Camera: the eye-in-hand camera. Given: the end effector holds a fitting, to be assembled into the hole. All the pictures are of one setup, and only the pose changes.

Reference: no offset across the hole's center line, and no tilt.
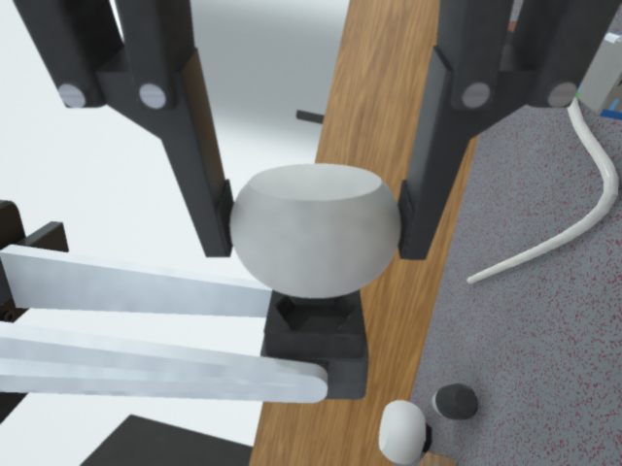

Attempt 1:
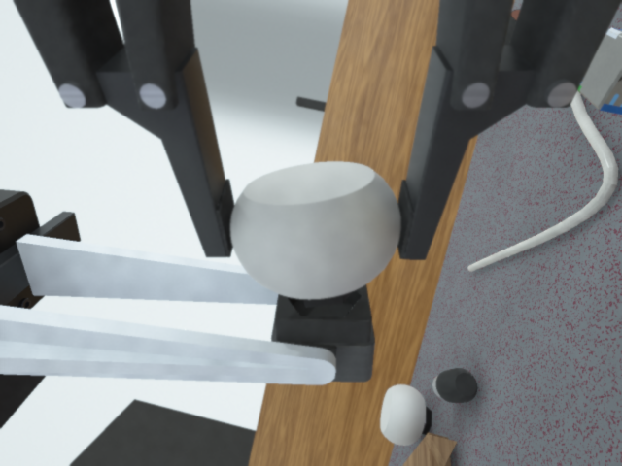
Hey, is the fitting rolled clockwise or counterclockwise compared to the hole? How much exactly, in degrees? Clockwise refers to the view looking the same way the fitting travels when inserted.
0°

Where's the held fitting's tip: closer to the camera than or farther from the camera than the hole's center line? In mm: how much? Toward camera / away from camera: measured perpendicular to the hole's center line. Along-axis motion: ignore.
5.2 mm closer

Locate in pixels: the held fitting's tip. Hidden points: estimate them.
(324, 287)

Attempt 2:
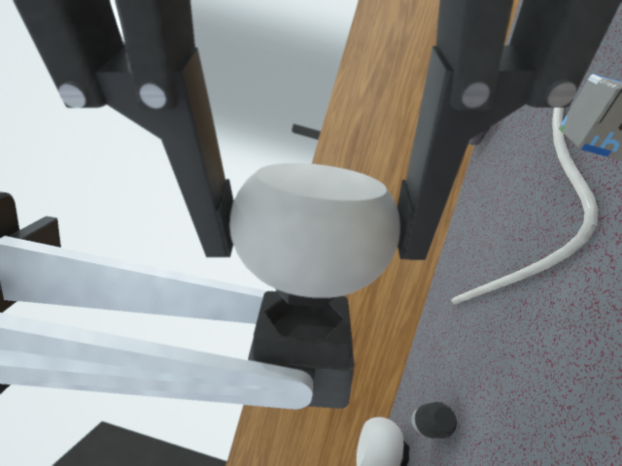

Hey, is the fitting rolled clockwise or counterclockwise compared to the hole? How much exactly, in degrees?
4° counterclockwise

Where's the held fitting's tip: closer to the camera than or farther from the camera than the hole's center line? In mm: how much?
2.1 mm closer

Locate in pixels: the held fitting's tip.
(306, 288)
